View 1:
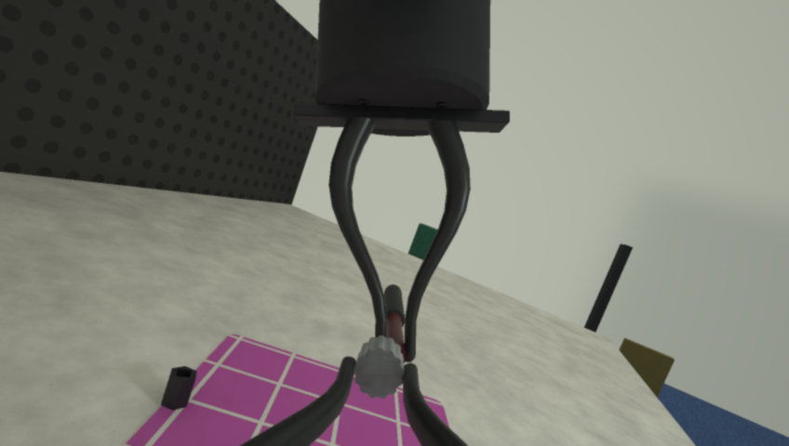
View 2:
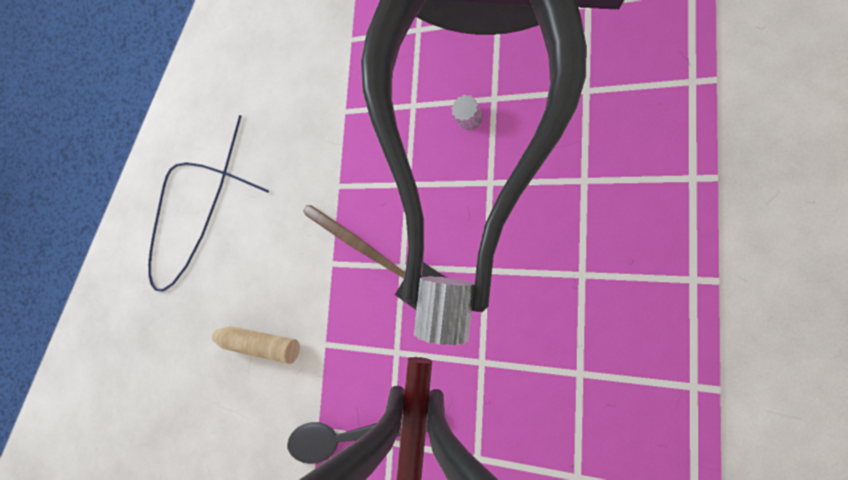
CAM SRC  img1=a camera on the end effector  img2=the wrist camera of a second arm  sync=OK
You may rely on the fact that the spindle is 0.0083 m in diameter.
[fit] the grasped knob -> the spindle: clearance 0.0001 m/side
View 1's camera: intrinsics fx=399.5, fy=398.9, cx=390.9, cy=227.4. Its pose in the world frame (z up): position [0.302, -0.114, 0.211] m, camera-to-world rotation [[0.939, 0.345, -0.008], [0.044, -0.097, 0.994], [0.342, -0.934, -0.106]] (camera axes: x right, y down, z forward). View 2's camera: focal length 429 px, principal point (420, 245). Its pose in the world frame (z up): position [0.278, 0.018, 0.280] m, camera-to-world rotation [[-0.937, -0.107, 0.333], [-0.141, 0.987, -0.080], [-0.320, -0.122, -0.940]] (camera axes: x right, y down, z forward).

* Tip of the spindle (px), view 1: (395, 358)
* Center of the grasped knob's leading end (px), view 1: (380, 357)
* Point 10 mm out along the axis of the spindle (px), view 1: (395, 368)
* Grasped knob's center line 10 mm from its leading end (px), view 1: (379, 365)
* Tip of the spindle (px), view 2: (420, 359)
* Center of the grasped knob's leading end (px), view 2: (441, 337)
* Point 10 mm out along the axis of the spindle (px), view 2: (422, 329)
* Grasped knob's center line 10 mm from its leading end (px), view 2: (444, 306)
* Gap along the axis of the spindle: 8.7 mm
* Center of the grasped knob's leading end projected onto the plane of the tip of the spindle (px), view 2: (438, 364)
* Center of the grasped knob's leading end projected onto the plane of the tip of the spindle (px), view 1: (381, 350)
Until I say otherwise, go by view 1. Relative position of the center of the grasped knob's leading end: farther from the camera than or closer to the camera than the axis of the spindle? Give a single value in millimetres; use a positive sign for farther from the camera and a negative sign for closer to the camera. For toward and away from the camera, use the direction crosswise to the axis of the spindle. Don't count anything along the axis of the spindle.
-3.6
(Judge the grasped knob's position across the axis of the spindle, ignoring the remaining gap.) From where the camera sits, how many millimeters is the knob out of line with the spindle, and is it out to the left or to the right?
5.9 mm, to the left
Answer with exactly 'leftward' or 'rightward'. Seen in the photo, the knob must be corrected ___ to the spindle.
rightward
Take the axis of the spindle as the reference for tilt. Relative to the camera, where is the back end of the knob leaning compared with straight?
Toward the camera
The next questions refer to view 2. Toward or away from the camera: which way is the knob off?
Toward the camera
